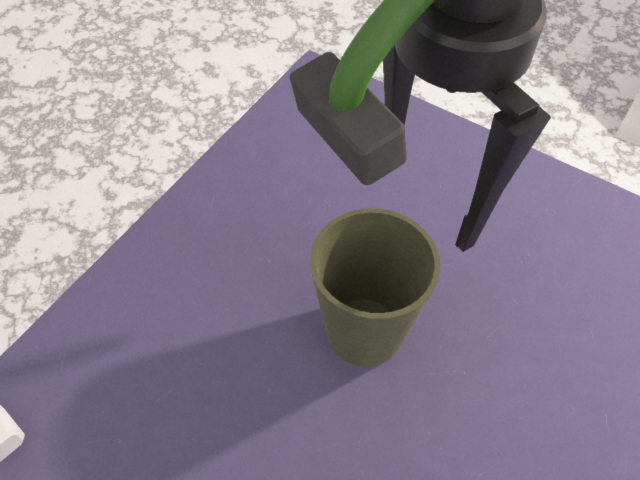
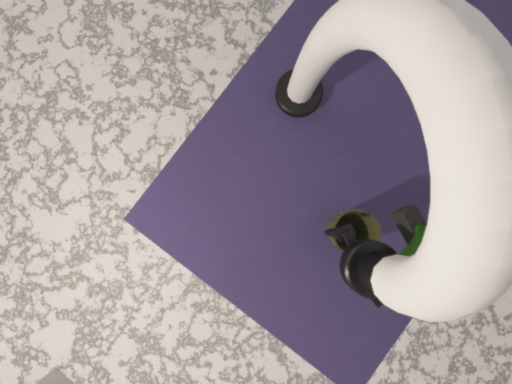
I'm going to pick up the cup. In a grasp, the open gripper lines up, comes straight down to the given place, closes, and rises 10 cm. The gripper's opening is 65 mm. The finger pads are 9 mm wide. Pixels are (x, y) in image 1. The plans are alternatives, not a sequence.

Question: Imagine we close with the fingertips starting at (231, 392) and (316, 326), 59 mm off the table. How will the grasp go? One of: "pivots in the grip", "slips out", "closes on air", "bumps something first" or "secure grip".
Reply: bumps something first

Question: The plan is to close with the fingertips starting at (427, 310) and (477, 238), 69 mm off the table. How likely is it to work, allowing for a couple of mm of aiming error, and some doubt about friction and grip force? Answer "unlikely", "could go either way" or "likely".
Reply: unlikely

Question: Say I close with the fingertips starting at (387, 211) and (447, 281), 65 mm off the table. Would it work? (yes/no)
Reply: no

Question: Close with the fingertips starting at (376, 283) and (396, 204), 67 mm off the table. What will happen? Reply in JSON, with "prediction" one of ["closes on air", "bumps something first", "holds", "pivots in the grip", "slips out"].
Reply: {"prediction": "holds"}

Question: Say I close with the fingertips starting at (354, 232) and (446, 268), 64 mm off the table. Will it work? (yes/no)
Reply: no

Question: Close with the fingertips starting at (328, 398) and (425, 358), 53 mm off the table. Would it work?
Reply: No.

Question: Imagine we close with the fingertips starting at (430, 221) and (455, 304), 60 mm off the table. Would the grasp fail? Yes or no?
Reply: Yes
